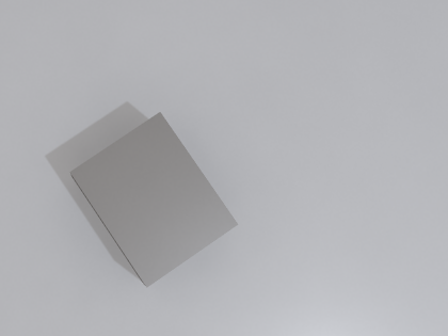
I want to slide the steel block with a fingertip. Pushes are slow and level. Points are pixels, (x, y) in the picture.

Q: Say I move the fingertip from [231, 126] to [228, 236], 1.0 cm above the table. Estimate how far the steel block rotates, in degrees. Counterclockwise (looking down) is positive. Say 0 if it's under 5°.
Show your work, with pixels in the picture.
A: In the picture, it goes mostly down.
The center of mass is at [150, 199].
The push's line passes right of the center of mass.
Pushing down, right of the center of mass, turns it clockwise.
Answer: -23
